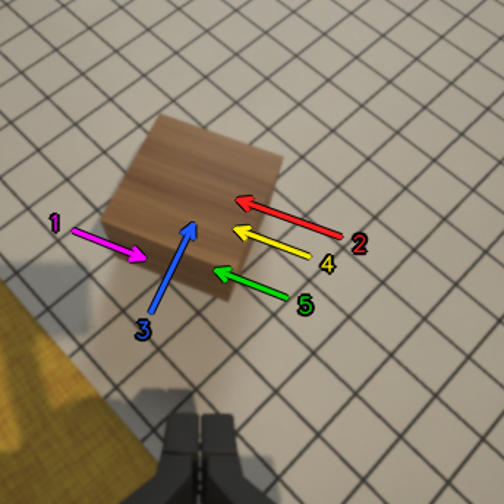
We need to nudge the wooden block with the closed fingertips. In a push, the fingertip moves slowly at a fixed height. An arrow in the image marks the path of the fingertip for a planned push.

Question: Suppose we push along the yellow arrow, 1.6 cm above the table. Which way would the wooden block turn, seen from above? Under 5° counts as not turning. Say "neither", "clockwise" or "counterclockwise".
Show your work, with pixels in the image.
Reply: The push goes from (308, 256) to (236, 229).
In the image, it goes mostly left.
The center of mass is at (194, 210).
The push's line passes through the center of mass.
Pushing left, through the center of mass, slides it with almost no turn.
Answer: neither
